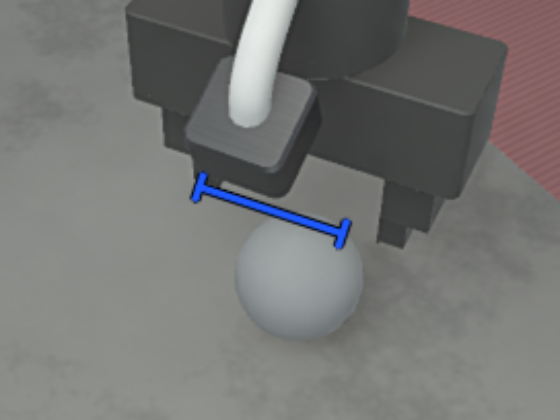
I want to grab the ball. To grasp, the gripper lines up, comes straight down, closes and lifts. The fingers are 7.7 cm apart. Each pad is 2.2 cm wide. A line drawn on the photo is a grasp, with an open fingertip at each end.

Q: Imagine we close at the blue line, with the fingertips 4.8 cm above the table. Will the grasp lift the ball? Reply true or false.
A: false
